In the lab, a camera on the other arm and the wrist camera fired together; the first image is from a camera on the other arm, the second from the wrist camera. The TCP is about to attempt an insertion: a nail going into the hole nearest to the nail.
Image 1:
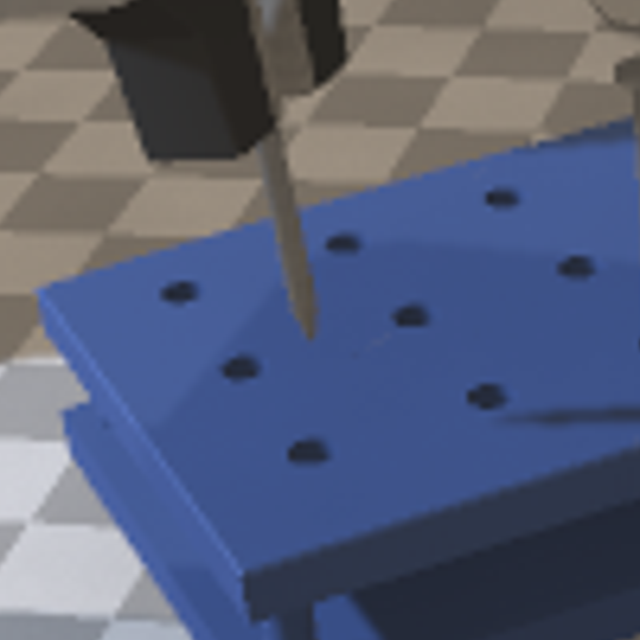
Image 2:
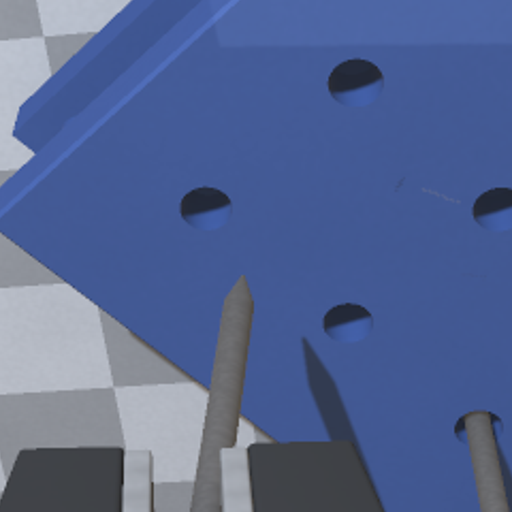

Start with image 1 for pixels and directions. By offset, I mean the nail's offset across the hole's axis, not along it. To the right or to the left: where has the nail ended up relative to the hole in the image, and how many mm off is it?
To the right, 1.6 mm

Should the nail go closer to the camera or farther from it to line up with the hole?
Closer

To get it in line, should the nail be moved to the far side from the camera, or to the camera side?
To the camera side, 3.2 mm.

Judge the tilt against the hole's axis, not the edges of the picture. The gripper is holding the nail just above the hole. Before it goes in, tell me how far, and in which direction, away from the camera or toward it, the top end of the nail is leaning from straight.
4 degrees, toward the camera

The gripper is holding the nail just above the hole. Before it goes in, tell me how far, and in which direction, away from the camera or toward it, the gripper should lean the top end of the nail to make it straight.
4 degrees, away from the camera

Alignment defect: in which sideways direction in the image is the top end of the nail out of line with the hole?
Left

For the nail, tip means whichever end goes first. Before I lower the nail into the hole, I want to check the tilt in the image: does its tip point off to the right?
Yes

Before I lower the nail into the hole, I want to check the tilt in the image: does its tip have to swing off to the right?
No
